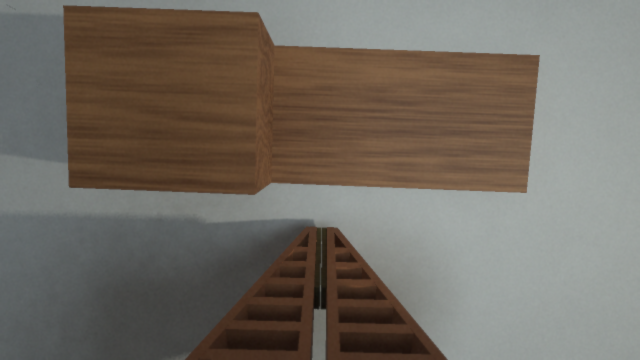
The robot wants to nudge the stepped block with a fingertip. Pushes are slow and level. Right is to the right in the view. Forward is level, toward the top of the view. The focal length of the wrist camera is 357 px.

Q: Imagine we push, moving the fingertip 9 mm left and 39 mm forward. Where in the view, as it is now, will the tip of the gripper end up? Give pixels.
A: (297, 129)

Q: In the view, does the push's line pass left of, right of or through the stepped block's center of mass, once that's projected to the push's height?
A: Right of it

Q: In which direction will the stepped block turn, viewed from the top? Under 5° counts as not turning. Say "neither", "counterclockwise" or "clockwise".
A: counterclockwise
